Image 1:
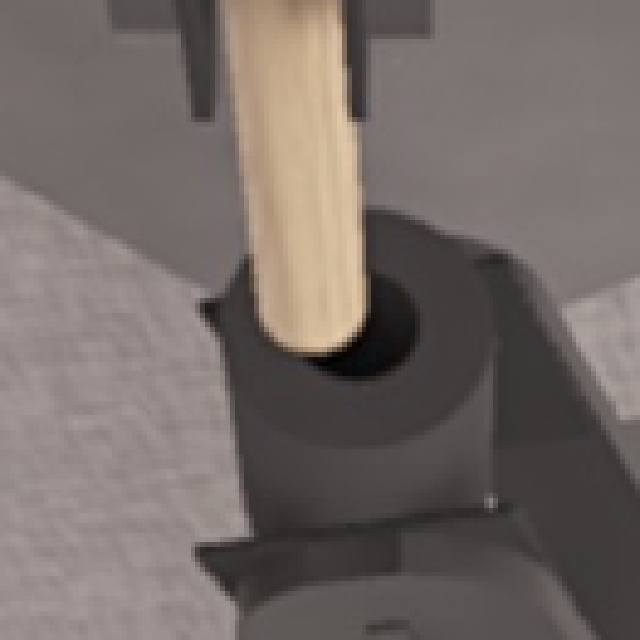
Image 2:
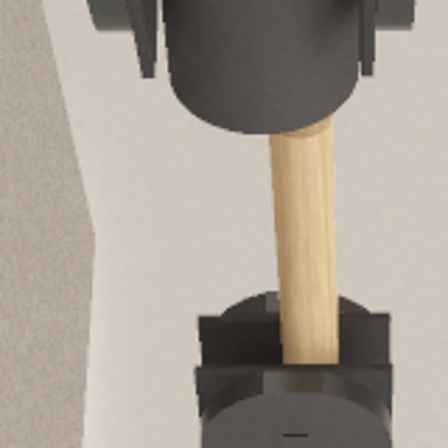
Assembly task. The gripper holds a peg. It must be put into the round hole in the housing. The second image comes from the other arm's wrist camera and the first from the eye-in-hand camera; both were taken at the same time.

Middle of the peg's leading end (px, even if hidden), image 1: (312, 310)
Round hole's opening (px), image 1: (357, 325)
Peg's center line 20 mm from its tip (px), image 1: (297, 145)
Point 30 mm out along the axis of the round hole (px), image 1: (342, 77)
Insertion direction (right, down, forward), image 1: [-0.03, 0.40, 0.92]
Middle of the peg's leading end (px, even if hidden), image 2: (299, 109)
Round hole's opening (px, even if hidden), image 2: (264, 68)
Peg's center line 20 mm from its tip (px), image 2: (305, 240)
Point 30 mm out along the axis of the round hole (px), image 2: (274, 269)
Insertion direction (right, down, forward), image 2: [0.01, -0.64, -0.76]
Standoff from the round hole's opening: 8.2 mm
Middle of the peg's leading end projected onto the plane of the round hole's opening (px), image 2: (298, 49)
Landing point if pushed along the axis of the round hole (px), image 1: (317, 369)
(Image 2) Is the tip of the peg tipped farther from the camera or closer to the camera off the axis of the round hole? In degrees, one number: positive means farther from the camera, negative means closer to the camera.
0
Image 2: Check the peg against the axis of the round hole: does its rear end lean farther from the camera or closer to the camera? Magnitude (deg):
0°
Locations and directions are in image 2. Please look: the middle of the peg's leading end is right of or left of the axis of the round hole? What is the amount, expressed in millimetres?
3.4 mm right
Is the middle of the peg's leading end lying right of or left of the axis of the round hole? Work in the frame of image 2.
Right
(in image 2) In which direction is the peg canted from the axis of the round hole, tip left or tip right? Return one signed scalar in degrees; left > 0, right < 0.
1
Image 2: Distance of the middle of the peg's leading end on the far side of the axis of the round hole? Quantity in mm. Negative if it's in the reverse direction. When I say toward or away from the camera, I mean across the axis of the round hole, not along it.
2.5
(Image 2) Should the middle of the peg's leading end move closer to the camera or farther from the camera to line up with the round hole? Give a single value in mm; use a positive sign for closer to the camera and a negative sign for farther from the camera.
2.5
